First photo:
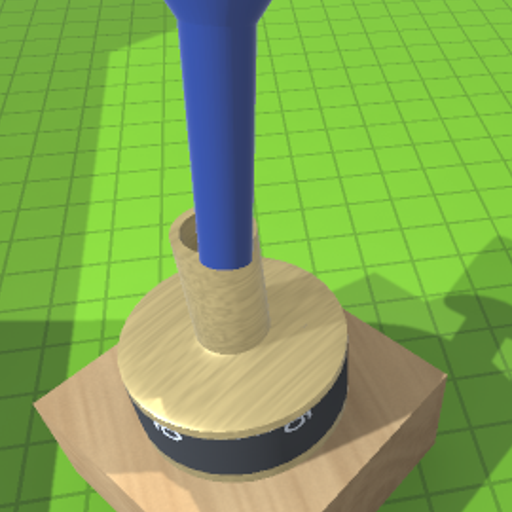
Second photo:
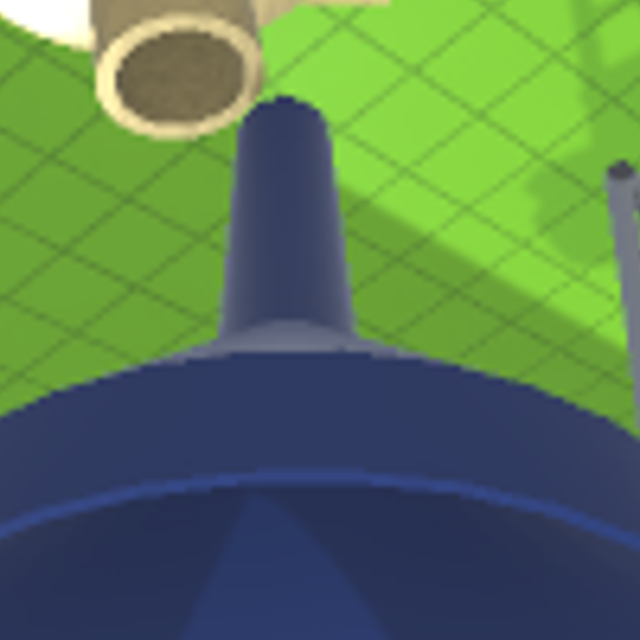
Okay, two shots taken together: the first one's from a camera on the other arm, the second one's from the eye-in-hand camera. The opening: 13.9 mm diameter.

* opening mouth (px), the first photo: (213, 230)
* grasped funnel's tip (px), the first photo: (226, 258)
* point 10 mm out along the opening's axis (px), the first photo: (205, 191)
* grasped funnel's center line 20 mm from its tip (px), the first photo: (222, 156)
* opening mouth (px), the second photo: (180, 78)
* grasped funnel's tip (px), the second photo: (283, 137)
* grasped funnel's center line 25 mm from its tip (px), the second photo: (286, 268)
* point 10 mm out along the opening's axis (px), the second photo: (190, 147)
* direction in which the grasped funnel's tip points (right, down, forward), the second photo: [0.01, -0.37, 0.93]
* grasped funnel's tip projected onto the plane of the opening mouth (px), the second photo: (279, 116)
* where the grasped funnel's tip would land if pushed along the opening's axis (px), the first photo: (228, 270)
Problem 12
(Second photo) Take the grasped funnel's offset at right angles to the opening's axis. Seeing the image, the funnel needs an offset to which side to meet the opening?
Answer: The left
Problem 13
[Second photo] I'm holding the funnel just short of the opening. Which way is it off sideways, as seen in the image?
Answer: Right.
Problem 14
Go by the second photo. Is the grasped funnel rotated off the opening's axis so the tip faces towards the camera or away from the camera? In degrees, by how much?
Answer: 18 deg away
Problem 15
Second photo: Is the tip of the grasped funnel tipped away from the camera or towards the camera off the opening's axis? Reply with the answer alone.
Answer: away
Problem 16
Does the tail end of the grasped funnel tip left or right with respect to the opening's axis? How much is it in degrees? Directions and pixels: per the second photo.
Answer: 6 deg left
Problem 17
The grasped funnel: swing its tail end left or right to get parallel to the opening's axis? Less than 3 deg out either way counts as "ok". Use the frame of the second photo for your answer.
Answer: right
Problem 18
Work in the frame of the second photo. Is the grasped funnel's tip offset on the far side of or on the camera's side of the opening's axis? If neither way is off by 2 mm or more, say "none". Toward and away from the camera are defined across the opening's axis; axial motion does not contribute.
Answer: far side
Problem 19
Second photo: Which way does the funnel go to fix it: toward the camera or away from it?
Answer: Toward the camera, 8 mm.
